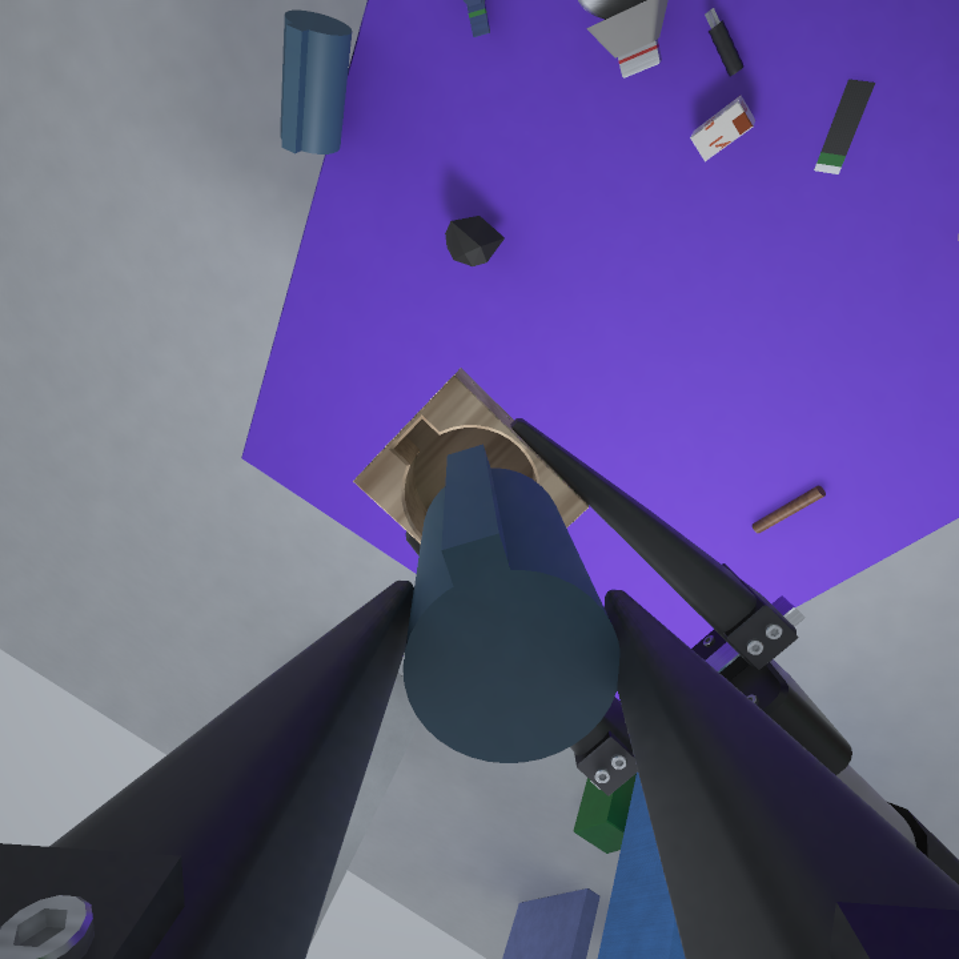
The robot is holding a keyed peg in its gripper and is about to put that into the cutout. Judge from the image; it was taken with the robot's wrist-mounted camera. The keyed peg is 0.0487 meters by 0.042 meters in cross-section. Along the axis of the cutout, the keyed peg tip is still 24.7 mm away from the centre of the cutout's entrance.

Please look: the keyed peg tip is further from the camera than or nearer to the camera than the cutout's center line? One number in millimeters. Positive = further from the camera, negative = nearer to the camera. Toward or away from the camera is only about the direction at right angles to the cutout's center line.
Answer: +6
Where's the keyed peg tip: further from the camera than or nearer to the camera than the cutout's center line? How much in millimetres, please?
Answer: 6 mm further
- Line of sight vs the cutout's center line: 14°
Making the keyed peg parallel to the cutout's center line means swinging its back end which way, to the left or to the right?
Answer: Left
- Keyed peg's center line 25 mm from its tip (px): (497, 569)
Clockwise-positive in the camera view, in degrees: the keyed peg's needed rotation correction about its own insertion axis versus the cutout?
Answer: -29°
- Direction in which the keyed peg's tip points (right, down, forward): [-0.03, -0.27, 0.96]
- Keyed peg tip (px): (492, 535)
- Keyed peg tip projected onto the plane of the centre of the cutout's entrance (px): (492, 512)
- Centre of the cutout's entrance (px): (470, 494)
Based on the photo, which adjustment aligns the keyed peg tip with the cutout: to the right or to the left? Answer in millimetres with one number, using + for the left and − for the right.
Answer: +8
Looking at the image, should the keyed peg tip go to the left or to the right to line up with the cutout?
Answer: Left
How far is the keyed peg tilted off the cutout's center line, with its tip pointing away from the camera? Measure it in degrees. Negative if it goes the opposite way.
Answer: -3
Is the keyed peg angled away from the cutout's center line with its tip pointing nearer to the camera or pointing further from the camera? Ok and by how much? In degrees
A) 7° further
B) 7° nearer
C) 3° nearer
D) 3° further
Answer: C
